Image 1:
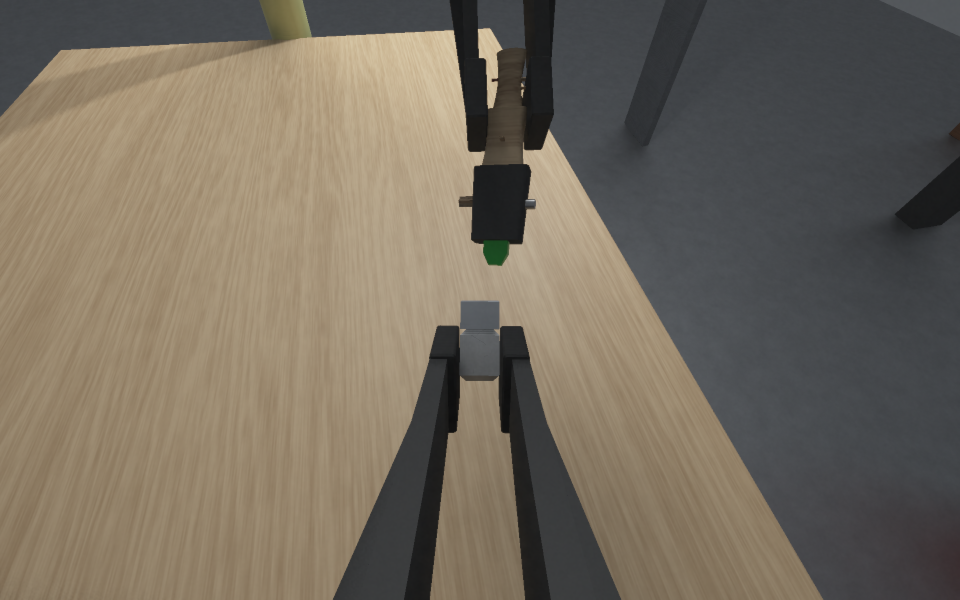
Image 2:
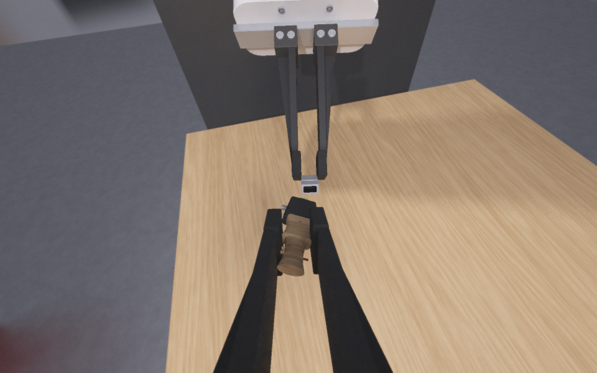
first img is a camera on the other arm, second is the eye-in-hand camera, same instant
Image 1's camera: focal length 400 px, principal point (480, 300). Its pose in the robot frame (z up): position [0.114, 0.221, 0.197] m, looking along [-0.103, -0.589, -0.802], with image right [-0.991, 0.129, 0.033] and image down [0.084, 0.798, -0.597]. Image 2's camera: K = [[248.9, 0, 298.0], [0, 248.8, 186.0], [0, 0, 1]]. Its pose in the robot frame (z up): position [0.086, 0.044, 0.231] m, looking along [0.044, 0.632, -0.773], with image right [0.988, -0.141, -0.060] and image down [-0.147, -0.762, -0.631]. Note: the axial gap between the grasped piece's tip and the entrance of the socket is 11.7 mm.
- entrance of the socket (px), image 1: (480, 301)
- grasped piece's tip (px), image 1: (494, 265)
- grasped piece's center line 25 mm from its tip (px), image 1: (501, 188)
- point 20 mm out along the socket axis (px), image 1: (480, 237)
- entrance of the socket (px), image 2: (310, 189)
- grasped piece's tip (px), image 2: (303, 199)
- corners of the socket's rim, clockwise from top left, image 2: (303, 186), (316, 186), (316, 192), (303, 192)
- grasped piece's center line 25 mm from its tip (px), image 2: (300, 216)
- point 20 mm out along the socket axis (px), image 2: (311, 200)
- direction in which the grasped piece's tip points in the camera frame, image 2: [0.09, -0.32, 0.94]
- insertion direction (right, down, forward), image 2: [0.01, -0.32, 0.95]
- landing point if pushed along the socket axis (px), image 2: (303, 193)
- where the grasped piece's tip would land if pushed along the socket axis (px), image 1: (494, 302)
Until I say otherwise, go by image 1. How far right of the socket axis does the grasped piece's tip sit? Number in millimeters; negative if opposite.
4.6
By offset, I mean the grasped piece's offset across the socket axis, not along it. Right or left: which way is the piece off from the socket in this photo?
It's off to the right.
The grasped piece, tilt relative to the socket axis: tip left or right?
left
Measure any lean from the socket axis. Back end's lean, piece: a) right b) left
a
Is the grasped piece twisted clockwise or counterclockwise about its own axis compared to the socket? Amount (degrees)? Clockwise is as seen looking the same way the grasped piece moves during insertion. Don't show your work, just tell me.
clockwise, 16 degrees
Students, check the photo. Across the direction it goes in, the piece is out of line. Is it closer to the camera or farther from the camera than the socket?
Farther
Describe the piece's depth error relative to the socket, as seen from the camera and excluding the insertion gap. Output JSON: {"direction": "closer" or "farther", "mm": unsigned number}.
{"direction": "farther", "mm": 2.8}
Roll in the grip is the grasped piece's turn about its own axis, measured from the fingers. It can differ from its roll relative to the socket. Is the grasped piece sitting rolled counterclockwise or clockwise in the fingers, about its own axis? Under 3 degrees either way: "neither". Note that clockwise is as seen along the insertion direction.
clockwise
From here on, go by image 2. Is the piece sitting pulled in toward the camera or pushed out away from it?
Pushed out away from the camera, 2.5 mm.
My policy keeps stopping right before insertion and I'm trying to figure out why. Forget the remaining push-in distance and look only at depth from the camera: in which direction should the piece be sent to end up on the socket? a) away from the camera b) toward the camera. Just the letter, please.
b
